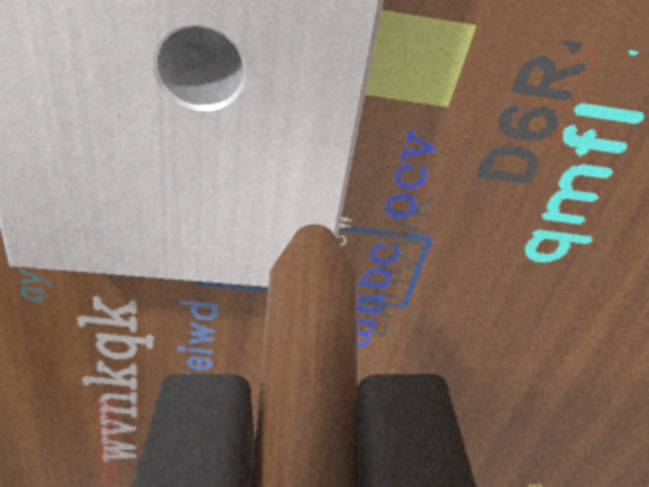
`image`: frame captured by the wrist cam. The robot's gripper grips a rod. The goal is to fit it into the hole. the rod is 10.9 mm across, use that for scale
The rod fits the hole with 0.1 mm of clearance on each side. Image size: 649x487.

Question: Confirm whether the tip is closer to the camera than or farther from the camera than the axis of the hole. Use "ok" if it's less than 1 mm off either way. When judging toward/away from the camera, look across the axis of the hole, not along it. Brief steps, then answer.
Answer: Tip at [314, 236], hole at [199, 69]
Gap along the axis ≈ 15.4 mm
Pushed straight in, it lands at [313, 166]
Its miss has a component of 84.9 px farther from the camera
Scale that way ≈ 6.3 px/mm
Offset = 84.9 / 6.3 = 13.5 mm
=> Farther
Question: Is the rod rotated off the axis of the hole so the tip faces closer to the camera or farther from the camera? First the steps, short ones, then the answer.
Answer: Tip at [314, 236]
30 mm back along its center line: [305, 458]
If it were straight, that would be at [317, 435]
The difference has a component of 28.4 px farther from the camera
At about 5.4 px/mm, that's 28.4 / 5.4 = 5.3 mm
Its rear end leans asin(5.3 / 30) = 10° that way, so its tip points closer to the camera
=> Closer
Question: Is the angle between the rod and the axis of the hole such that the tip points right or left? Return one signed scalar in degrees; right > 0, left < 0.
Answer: 1
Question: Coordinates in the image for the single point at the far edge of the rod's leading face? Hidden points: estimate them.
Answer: [312, 248]
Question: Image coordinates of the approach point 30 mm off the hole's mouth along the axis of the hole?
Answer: [169, 218]
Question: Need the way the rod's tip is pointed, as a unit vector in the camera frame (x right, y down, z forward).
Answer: [0.04, -0.82, 0.58]
